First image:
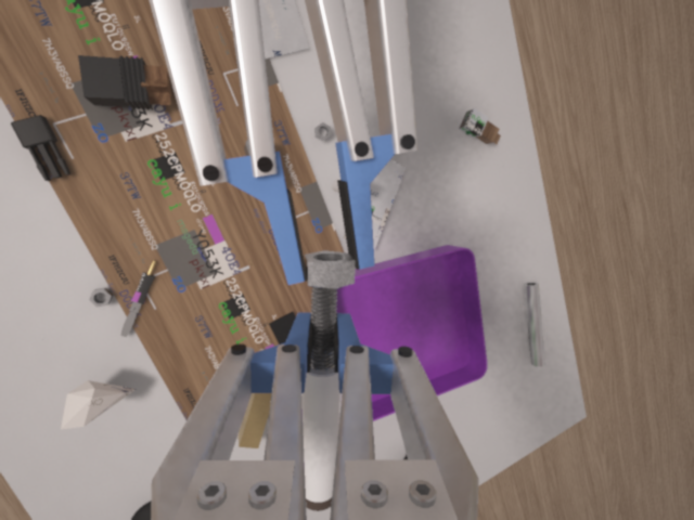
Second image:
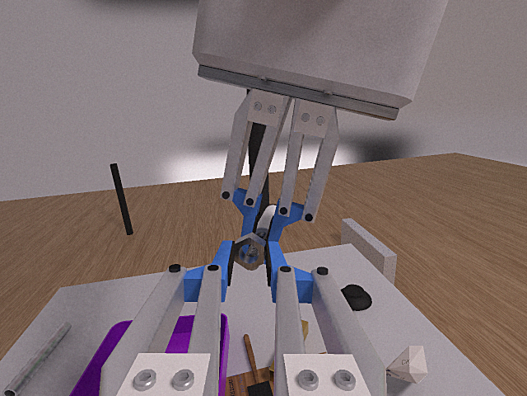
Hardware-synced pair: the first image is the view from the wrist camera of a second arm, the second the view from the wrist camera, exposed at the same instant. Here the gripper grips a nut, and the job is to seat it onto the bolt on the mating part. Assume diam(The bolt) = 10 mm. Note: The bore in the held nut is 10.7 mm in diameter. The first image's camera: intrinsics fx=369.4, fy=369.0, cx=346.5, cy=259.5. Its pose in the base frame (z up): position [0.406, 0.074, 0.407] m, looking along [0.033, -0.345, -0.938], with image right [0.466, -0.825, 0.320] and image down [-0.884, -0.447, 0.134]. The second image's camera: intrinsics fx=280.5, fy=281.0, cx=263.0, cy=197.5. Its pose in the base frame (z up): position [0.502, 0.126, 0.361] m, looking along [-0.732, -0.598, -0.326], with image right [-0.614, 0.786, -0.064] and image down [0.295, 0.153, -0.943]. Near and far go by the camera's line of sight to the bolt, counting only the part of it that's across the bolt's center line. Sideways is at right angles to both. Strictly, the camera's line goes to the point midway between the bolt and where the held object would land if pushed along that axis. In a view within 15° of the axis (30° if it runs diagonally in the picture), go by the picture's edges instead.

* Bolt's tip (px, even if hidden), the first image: (324, 274)
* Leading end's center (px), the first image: (328, 280)
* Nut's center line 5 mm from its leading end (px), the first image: (329, 266)
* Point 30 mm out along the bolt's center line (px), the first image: (327, 193)
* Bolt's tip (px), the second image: (250, 262)
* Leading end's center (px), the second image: (251, 247)
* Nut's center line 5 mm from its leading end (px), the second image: (249, 251)
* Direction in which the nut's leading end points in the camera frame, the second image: [0.14, -0.21, 0.97]
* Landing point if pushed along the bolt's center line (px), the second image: (251, 247)
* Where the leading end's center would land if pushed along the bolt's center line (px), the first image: (328, 282)
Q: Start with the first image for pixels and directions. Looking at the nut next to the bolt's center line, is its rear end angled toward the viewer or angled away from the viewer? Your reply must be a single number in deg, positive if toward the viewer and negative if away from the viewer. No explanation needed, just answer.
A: 2
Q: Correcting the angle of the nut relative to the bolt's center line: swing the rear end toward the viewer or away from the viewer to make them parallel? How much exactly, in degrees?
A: 2 degrees away
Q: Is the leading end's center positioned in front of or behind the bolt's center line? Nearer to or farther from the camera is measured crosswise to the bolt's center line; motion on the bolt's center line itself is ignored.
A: In front
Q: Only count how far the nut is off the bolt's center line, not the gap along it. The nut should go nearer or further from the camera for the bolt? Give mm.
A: Further, 9 mm.
